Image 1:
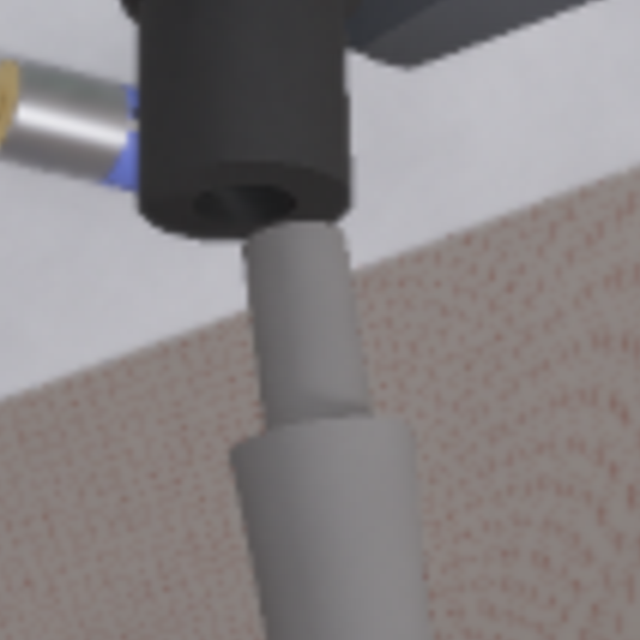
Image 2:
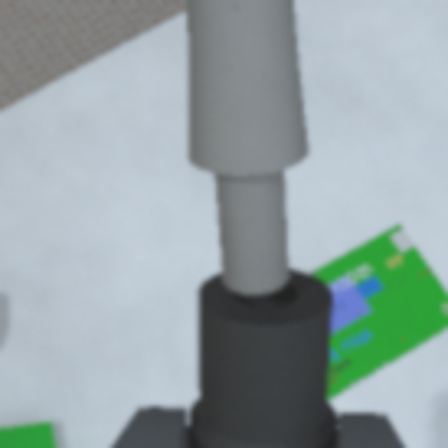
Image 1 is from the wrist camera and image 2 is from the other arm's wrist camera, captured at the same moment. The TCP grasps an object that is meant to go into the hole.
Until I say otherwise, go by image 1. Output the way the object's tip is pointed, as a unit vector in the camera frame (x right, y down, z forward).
[-0.14, -0.92, 0.37]

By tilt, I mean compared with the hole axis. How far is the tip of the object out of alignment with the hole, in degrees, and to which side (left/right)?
5.3 degrees, left

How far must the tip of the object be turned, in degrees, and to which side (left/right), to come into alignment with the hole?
5.3 degrees, right

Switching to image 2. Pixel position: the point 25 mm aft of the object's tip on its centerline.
[243, 64]

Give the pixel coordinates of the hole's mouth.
[265, 293]

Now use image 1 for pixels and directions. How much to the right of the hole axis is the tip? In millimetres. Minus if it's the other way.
3.5

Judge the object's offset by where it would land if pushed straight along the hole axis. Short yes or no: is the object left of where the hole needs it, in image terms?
No

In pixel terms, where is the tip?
[293, 240]

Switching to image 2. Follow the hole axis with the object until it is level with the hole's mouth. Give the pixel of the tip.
[255, 308]

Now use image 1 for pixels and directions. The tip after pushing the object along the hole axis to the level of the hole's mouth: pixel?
[291, 191]

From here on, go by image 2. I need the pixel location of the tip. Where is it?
[255, 278]

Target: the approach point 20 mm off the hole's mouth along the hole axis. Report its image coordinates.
[268, 131]

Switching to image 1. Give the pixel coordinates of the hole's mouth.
[244, 204]

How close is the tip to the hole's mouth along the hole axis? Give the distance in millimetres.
3.8 mm

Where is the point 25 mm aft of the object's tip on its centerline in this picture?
[341, 579]

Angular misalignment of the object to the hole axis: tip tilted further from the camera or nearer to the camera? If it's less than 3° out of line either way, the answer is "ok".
ok

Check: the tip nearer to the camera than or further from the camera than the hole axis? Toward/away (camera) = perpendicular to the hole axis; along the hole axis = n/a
nearer

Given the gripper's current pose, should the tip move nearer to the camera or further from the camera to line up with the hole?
further

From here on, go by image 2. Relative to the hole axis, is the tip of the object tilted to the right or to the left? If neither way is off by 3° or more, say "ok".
right

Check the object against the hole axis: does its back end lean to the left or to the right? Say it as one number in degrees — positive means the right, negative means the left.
-3.8

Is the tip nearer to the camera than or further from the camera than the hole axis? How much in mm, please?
nearer, 4.0 mm

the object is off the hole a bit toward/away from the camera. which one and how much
toward, 4.0 mm
